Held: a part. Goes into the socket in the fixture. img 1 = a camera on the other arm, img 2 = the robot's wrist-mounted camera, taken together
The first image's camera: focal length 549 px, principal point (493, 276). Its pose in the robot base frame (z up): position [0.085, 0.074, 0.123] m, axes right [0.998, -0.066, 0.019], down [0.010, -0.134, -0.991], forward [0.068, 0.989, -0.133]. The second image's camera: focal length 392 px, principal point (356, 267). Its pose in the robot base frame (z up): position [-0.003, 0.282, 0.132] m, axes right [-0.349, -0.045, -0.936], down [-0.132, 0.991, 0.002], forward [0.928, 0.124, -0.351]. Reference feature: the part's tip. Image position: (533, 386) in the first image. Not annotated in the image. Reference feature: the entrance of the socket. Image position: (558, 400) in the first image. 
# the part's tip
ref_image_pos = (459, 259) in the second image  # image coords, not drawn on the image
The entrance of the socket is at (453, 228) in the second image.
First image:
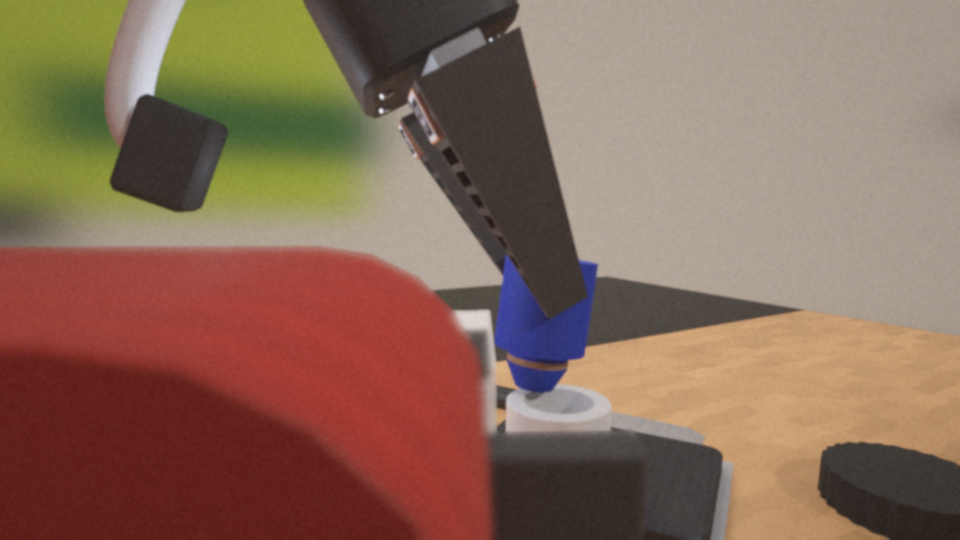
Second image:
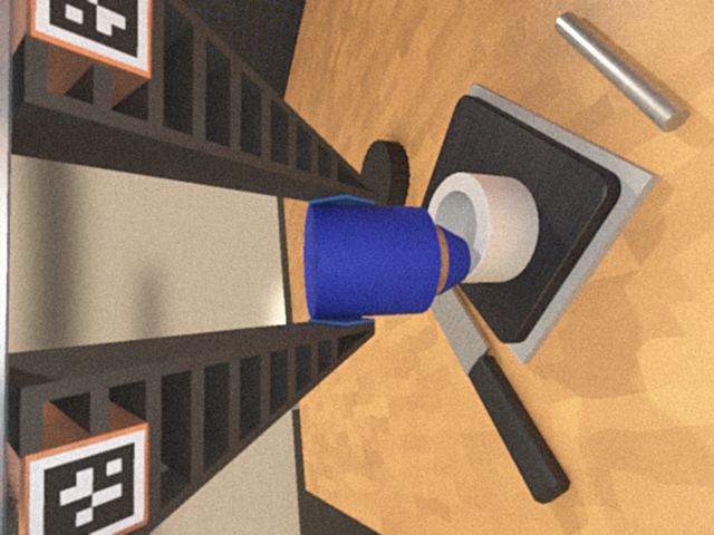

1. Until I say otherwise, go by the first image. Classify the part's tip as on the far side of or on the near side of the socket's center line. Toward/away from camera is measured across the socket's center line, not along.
Far side
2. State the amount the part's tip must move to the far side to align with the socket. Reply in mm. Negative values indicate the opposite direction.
-9.7
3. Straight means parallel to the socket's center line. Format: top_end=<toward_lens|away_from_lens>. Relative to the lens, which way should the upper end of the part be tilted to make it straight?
top_end=toward_lens
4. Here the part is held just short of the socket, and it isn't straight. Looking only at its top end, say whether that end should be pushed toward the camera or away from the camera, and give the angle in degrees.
Toward the camera, 3°
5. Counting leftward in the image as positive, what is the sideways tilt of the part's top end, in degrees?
-6°
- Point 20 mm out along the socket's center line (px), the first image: (560, 352)
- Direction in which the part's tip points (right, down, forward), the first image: [-0.13, 0.99, 0.09]
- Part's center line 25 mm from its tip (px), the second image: (394, 260)
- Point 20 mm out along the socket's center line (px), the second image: (406, 226)
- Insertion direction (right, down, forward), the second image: [0.94, 0.00, 0.35]
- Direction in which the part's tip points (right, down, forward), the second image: [0.97, -0.02, 0.24]
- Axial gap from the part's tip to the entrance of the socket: 2.1 mm
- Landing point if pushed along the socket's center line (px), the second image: (464, 259)
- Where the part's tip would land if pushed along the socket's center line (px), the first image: (533, 391)
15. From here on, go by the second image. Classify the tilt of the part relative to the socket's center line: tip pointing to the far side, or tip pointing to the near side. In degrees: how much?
7° to the near side
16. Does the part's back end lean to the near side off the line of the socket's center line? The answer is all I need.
No
